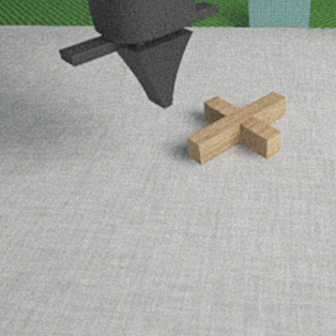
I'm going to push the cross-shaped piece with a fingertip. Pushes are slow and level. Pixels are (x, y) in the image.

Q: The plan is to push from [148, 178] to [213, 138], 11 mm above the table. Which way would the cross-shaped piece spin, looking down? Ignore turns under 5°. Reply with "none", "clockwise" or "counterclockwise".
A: none
